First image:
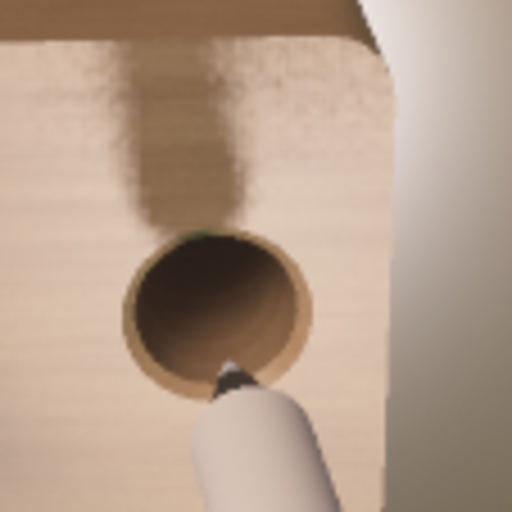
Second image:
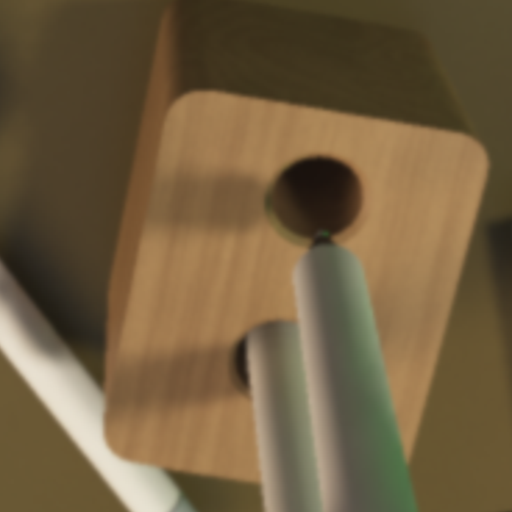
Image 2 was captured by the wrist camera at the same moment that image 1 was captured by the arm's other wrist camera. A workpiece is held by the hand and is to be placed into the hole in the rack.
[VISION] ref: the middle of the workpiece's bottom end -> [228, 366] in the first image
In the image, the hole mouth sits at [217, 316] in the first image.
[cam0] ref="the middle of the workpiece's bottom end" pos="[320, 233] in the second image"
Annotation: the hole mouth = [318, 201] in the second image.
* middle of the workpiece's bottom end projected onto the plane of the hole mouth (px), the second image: [313, 200]
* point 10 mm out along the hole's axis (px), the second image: [325, 233]
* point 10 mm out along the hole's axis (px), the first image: [230, 374]

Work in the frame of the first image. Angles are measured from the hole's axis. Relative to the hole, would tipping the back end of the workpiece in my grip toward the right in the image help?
No

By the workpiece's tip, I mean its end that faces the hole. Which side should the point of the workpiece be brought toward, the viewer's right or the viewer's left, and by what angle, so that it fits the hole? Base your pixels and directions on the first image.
The viewer's right, 2°
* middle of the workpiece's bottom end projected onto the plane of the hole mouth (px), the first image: [216, 308]

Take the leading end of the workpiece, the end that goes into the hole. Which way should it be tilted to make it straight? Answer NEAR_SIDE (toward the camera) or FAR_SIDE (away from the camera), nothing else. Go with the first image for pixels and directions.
NEAR_SIDE

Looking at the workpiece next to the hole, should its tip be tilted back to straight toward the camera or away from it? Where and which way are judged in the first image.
Its tip should be tilted back toward the camera.
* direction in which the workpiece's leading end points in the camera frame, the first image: [-0.06, -0.28, 0.96]
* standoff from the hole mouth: 10.0 mm
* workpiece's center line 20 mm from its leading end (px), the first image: [267, 490]
